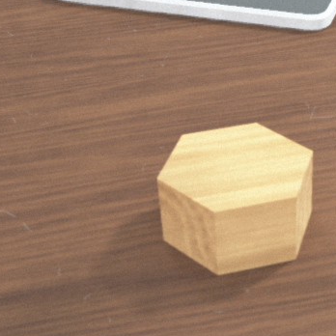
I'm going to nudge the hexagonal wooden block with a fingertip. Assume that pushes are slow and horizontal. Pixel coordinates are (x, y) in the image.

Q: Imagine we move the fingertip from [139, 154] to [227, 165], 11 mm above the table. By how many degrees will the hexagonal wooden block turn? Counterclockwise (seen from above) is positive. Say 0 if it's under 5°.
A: -23
